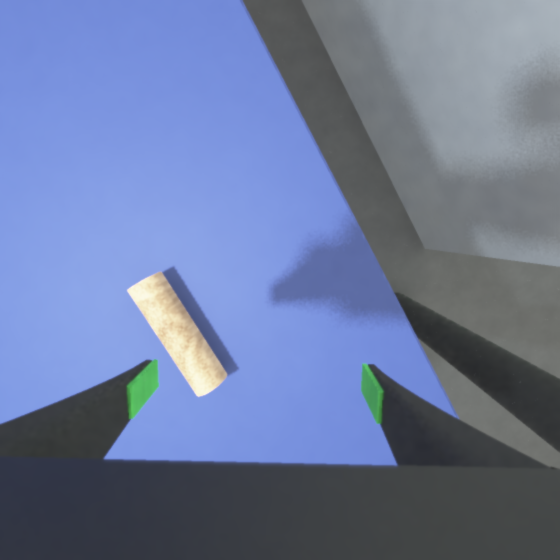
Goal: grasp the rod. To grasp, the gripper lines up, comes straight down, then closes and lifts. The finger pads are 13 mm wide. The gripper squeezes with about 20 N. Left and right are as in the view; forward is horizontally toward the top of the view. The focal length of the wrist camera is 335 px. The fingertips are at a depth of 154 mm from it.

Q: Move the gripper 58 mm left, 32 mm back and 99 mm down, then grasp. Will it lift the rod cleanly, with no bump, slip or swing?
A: Yes

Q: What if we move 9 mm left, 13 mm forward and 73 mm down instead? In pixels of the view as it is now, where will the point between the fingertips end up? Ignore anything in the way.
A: [253, 310]

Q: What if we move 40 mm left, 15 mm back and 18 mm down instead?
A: [186, 386]

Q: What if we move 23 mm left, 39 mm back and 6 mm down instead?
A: [214, 443]

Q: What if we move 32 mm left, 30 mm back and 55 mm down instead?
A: [215, 382]
